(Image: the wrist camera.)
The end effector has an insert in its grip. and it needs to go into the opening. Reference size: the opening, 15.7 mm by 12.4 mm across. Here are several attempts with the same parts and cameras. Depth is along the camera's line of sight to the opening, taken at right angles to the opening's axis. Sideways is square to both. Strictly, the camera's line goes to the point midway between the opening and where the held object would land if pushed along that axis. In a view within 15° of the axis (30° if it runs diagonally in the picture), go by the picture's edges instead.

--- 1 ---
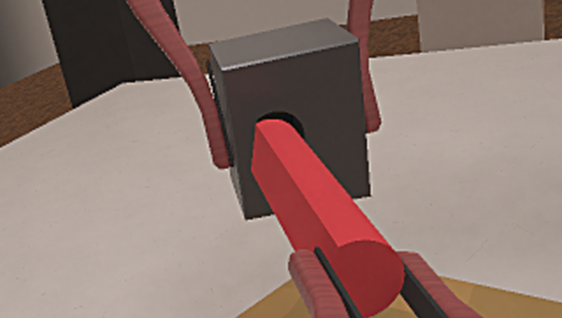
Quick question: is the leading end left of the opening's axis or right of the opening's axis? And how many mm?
left, 3 mm
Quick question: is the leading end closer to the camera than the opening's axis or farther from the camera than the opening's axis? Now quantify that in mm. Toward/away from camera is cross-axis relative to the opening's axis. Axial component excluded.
closer, 4 mm
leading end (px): x=270, y=148
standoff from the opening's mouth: 14 mm

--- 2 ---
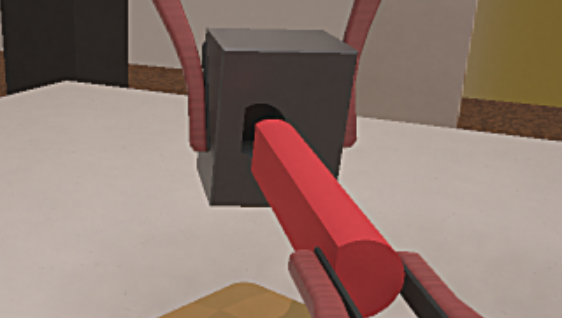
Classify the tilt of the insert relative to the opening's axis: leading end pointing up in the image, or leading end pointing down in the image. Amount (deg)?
0.0°
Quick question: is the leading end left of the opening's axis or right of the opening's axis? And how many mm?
0 mm
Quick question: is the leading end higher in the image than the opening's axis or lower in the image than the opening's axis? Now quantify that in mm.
0 mm
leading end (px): x=270, y=148
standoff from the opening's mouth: 16 mm

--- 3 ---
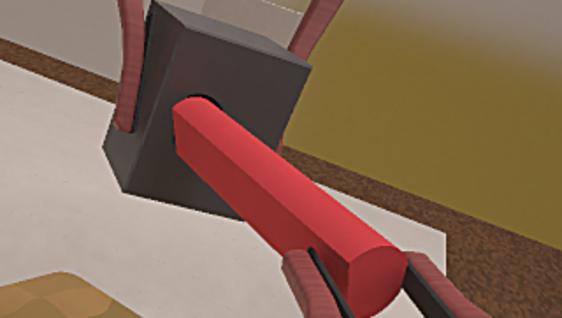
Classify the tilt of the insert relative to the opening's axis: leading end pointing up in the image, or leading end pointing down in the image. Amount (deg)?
up, 3.3°
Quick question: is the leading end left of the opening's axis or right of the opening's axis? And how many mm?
left, 2 mm
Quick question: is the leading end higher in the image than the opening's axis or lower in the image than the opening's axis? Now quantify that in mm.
higher, 1 mm
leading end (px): x=190, y=126
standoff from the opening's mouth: 4 mm
